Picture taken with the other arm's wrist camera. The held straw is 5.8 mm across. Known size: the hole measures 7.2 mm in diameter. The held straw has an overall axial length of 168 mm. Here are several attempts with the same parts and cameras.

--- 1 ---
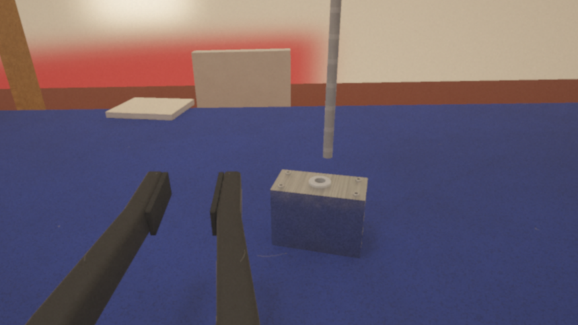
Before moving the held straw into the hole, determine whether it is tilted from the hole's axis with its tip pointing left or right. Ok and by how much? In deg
1° left

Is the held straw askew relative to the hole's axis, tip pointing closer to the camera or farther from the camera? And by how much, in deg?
0°

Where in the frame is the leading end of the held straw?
(327, 156)

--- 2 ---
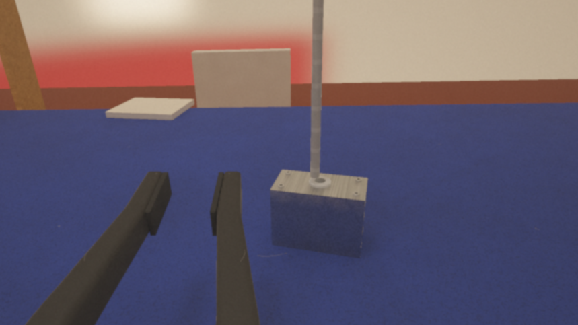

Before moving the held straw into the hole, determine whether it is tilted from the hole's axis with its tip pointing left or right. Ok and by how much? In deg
0°

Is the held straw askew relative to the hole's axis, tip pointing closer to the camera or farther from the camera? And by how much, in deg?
0°

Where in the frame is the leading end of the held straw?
(314, 176)

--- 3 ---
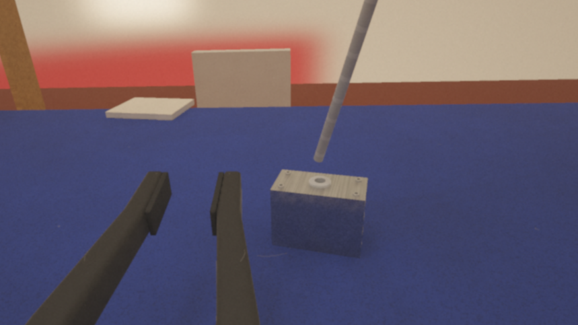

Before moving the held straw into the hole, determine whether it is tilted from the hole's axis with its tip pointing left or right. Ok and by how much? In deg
13° left

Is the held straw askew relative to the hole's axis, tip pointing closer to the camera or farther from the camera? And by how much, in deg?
18° farther

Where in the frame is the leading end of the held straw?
(318, 159)

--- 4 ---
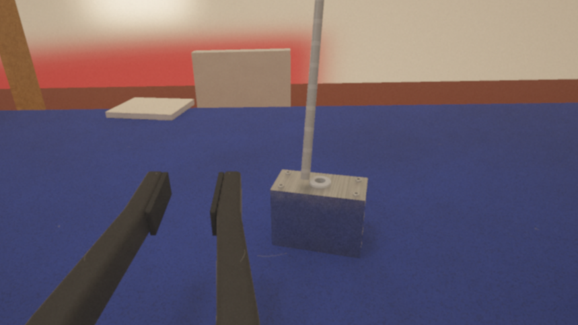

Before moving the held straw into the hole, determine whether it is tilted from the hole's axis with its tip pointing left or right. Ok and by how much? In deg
3° left

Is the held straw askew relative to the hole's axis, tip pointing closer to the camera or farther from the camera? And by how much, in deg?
20° closer

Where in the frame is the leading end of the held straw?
(305, 179)

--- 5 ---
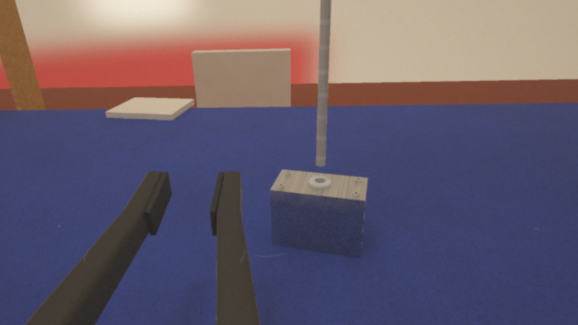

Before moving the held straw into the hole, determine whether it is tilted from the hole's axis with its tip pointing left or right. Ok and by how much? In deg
0°

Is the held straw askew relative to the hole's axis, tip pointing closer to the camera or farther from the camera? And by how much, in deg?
0°

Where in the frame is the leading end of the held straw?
(320, 164)
